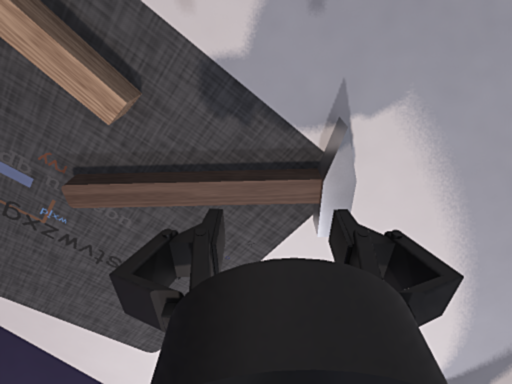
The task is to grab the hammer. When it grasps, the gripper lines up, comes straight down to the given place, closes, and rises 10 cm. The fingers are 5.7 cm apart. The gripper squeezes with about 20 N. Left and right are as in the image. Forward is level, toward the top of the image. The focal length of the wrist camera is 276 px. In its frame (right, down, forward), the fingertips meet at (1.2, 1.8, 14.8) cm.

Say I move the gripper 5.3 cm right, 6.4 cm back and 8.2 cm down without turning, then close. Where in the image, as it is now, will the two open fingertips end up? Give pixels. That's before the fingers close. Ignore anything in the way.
(297, 224) and (359, 224)

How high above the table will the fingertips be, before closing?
0.8 cm

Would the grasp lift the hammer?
Yes.

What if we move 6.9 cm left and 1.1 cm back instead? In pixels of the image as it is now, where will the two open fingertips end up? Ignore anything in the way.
(102, 239) and (203, 239)

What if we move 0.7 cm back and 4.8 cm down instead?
(232, 189) and (314, 190)
